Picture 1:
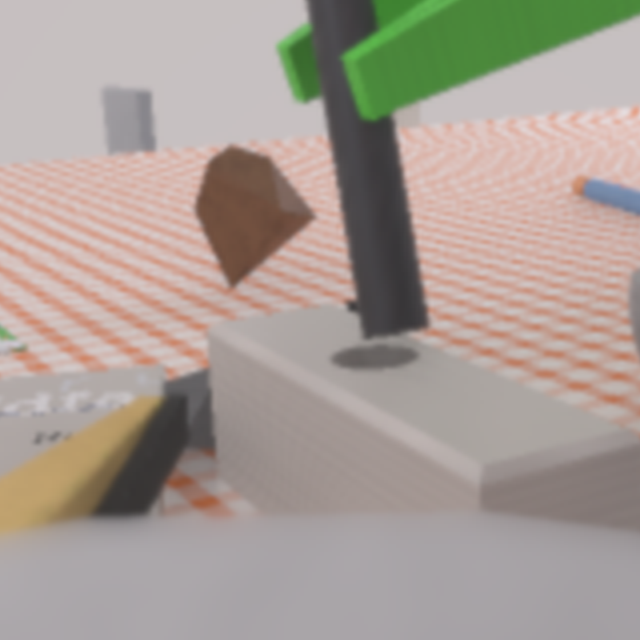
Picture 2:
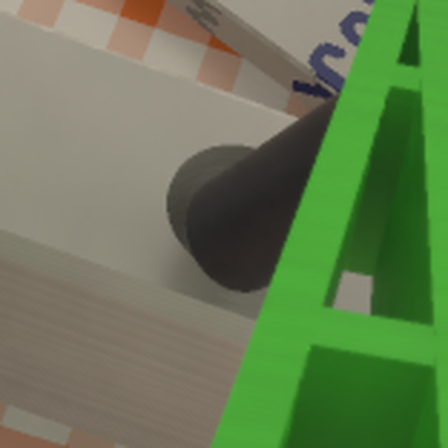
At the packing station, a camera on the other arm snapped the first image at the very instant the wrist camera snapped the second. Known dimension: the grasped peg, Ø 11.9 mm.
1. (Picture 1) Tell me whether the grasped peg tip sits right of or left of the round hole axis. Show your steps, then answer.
Tip at (396, 333), round hole at (374, 356)
Gap along the axis ≈ 3.2 mm
Pushed straight in, it lands at (397, 351)
Its miss has a component of 23.3 px right
Scale that way ≈ 5.88 px/mm
Offset = 23.3 / 5.88 = 4.0 mm
So: right
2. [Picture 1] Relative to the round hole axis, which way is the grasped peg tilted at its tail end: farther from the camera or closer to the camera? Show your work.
If it were straight, the grasped peg would be seen about 75° from end-on
It's seen about 94° from end-on
Its tail end leans 94 - 75 = 19° farther from the camera, so its tip points closer to the camera
So: farther
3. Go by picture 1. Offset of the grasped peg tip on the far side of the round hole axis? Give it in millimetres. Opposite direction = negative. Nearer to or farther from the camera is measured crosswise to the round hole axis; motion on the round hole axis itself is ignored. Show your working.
Picture 1: tip at (396, 333), round hole at (374, 356)
Picture 2: tip at (238, 233), round hole at (239, 208)
Let g be the gap along the axis, d the offset away from picture 1's camera, and s the offset to the right in picture 1
s ≈ 4.0 mm
In picture 1 it looks 3.9 mm out along the axis: 0.96 g + 0.28 d = 3.9
In picture 2 it looks 0.8 mm across the axis (right is positive): 0.9 d - 0.43 s = 0.8
Solving: g = 3.2 mm, d = 2.8 mm
So: 2.8
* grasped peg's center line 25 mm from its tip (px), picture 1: (372, 190)
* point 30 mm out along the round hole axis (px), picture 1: (366, 179)
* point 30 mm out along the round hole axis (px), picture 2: (309, 37)
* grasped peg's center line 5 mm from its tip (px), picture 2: (264, 216)
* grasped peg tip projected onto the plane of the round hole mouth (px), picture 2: (231, 249)
